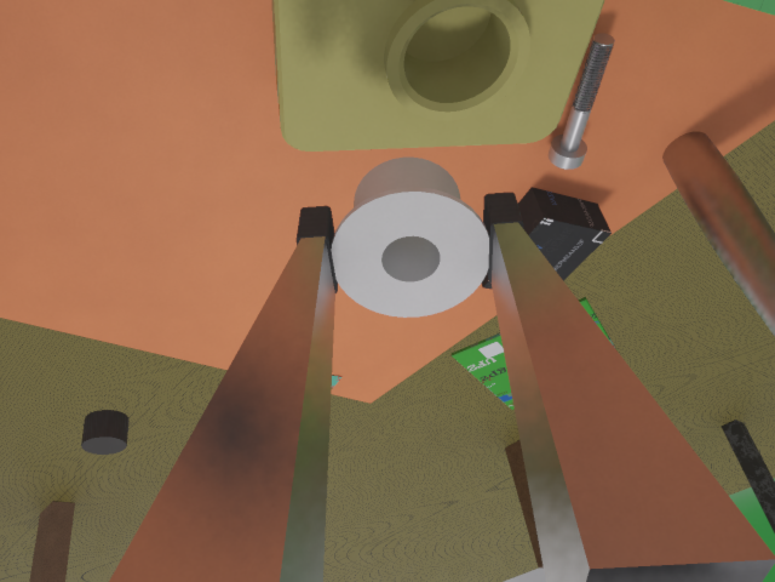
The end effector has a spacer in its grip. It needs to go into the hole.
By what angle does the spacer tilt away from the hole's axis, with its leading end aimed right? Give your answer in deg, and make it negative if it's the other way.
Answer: 4.2

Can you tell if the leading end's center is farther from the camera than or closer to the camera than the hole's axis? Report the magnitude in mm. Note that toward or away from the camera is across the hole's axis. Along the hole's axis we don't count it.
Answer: farther, 12.4 mm

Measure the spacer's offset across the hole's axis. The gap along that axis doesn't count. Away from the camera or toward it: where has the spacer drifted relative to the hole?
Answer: Away from it

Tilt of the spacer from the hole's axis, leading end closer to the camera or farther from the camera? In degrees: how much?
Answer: farther, 14.1°
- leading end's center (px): [407, 204]
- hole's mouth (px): [458, 61]
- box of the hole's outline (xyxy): [405, 10, 511, 106]
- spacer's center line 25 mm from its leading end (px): [410, 257]
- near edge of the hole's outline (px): [447, 14]
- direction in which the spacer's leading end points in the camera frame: [-0.02, -0.66, 0.75]
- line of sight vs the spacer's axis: 34.1°
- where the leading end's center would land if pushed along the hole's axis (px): [386, 120]
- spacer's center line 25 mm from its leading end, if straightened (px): [423, 269]
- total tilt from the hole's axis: 14.7°
